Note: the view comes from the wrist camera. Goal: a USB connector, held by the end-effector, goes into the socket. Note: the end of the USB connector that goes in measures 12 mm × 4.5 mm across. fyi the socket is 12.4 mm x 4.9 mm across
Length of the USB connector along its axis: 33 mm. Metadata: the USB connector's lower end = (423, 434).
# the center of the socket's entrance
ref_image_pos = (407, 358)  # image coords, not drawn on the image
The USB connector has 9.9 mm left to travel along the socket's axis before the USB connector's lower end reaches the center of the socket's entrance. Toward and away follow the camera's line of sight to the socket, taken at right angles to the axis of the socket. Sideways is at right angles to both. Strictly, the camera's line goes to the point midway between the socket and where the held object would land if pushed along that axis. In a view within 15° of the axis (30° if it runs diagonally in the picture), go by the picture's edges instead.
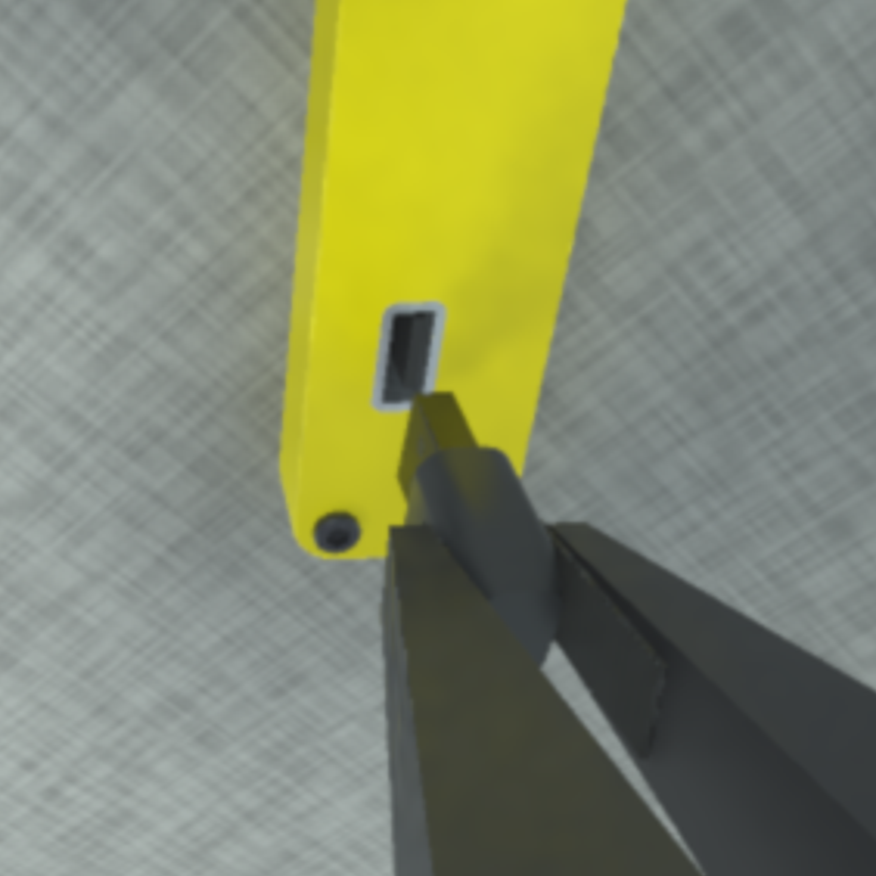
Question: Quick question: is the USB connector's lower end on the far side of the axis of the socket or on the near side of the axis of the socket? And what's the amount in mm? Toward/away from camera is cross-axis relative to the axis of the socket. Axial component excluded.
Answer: Far side, 4 mm
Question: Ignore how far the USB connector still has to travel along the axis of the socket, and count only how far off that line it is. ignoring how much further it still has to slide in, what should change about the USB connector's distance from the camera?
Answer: make it closer
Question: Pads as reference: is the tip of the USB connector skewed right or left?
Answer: Left
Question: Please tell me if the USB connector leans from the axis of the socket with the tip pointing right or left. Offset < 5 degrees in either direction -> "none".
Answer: none
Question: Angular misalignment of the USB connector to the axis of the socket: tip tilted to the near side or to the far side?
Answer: Near side
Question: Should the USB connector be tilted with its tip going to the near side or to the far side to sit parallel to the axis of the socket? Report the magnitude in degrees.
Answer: Far side, 2 degrees
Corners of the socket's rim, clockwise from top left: (392, 312), (436, 310), (422, 401), (380, 403)
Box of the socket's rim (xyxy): [380, 310, 436, 403]
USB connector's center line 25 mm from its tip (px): (488, 584)
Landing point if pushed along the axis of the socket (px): (405, 386)
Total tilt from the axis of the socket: 3 degrees
